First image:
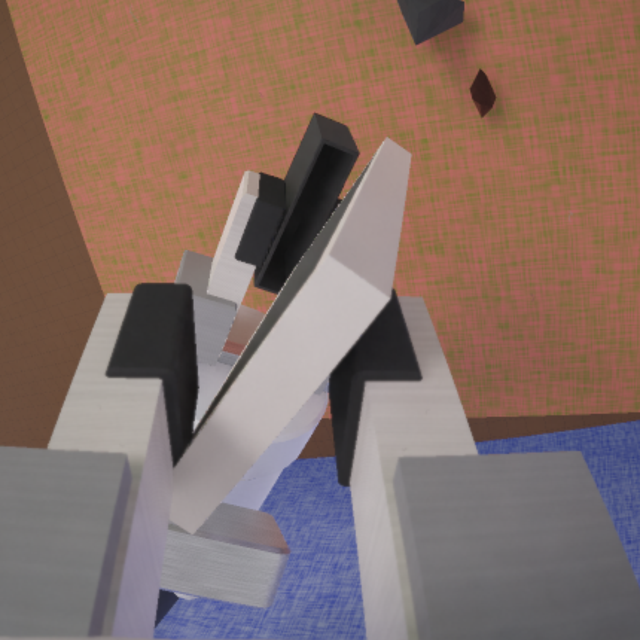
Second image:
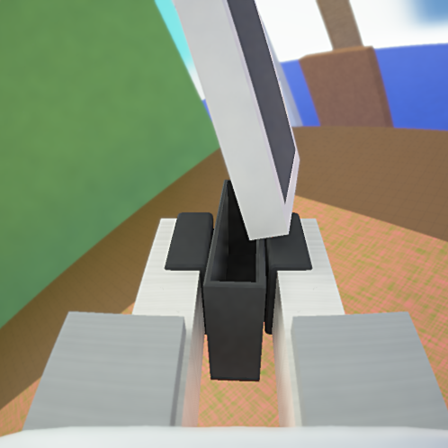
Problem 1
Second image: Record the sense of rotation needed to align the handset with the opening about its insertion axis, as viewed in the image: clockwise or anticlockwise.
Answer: anticlockwise
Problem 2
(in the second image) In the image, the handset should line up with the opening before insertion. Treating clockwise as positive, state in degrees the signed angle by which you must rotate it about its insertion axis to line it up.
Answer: -9°
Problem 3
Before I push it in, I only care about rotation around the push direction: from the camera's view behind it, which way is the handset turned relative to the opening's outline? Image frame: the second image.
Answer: Clockwise
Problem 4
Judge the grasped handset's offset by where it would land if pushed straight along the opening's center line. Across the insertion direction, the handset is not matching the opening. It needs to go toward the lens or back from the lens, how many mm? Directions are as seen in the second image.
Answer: Toward the lens, 10.3 mm.
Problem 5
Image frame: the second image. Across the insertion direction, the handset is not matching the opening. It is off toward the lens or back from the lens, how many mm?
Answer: Back from the lens, 10.3 mm.
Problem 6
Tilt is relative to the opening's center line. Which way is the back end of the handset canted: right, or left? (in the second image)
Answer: It's canted left.
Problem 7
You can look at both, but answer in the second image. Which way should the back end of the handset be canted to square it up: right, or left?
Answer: It should be canted right.
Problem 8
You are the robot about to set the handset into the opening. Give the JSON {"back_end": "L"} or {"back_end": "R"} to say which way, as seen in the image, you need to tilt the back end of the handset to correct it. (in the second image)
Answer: {"back_end": "R"}
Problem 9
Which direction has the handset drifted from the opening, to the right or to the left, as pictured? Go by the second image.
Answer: It has drifted to the right.
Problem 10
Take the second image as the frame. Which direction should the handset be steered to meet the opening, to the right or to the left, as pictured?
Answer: It should be steered to the left.
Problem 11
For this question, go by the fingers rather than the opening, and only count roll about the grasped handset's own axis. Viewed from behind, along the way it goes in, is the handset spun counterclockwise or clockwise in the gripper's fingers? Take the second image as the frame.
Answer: clockwise
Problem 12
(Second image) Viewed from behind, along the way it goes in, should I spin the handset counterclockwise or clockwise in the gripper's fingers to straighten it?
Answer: counterclockwise
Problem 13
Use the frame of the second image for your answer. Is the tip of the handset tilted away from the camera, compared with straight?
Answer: No
